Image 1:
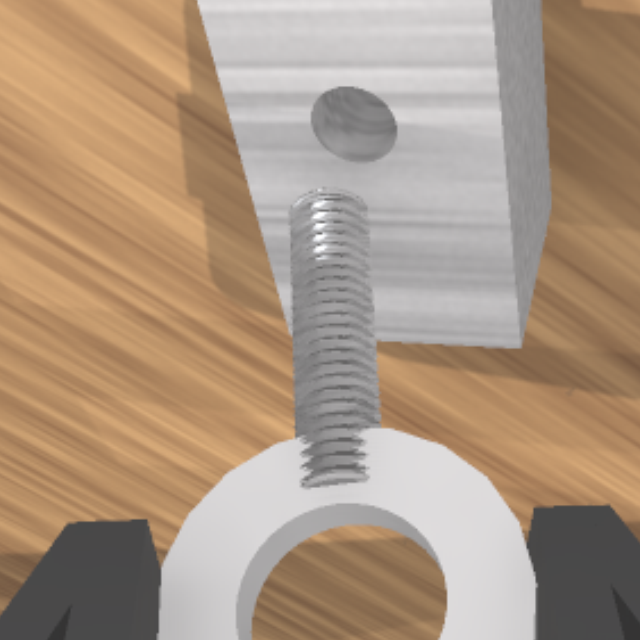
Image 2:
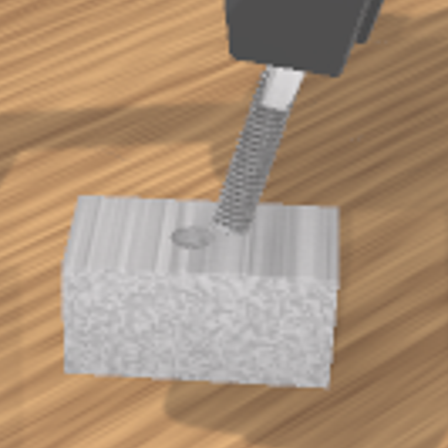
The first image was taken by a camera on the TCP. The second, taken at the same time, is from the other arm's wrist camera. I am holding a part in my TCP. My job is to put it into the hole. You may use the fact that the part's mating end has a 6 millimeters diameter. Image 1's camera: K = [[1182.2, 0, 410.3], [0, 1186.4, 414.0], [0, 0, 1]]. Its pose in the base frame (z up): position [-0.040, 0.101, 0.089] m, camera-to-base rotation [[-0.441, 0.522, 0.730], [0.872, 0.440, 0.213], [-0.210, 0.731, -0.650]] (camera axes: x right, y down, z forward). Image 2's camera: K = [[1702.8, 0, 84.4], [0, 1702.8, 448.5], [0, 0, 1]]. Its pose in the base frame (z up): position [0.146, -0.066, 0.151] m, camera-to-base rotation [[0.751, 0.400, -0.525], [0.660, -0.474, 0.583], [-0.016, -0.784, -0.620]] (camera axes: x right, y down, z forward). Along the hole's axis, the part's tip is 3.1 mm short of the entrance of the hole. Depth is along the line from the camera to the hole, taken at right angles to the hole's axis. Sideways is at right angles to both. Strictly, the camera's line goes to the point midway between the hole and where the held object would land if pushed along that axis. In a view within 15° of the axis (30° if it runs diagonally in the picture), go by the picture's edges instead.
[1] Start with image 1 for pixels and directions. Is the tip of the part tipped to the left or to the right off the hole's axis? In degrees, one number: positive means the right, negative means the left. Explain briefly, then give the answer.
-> Tip at [328, 211]
30 mm back along its center line: [345, 600]
If it were straight, that would be at [196, 535]
The difference has a component of 168.0 px to the right
At about 16.69 px/mm, that's 168.0 / 16.69 = 10.1 mm
Its rear end leans asin(10.1 / 30) = 20° that way, so its tip points to the left
=> -20

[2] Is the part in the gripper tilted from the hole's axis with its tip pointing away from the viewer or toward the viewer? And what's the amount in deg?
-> 8° toward

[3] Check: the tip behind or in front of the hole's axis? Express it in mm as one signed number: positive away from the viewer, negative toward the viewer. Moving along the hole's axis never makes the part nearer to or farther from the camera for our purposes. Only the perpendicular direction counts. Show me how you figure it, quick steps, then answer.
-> Image 1: tip at [328, 211], hole at [353, 125]
Image 2: tip at [228, 228], hole at [192, 237]
Let g be the gap along the axis, d the offset away from image 1's camera, and s the offset to the right in image 1
s ≈ 0.7 mm
In image 1 it looks 6.4 mm out along the axis: 0.61 g + 0.79 d - 0.01 s = 6.4
In image 2 it looks 1.4 mm out along the axis: 0.85 g - 0.27 d + 0.44 s = 1.4
Solving: g = 3.1 mm, d = 5.7 mm
=> 5.7
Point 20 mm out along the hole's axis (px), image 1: [274, 313]
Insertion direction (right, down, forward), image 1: [0.21, -0.73, 0.65]
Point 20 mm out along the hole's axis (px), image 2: [195, 114]
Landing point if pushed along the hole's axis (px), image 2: [227, 246]
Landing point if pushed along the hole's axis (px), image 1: [339, 185]

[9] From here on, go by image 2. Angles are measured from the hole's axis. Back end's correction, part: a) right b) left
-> b

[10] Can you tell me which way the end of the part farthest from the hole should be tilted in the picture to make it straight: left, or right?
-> Left
